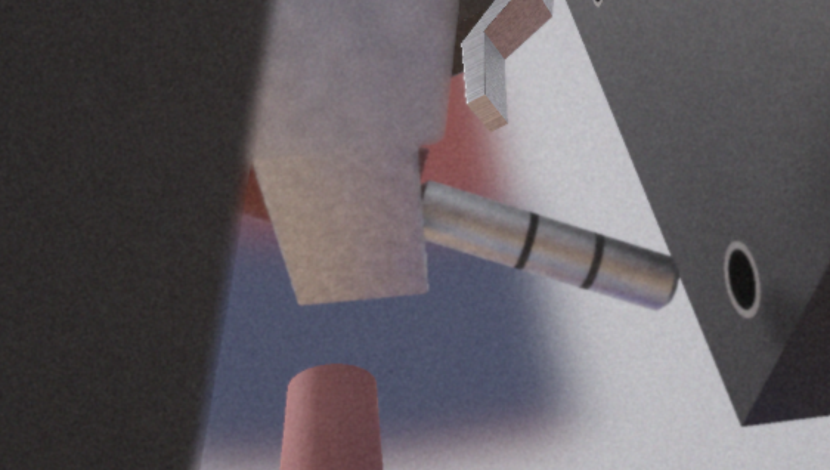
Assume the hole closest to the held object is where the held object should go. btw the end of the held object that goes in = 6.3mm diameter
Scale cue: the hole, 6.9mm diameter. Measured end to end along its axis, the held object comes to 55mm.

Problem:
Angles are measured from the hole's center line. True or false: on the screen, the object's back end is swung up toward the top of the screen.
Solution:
True
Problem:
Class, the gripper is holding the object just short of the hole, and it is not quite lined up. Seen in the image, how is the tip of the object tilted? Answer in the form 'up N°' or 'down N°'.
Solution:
down 22.1°
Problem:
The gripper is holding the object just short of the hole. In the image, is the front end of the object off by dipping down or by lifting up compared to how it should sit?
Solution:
down
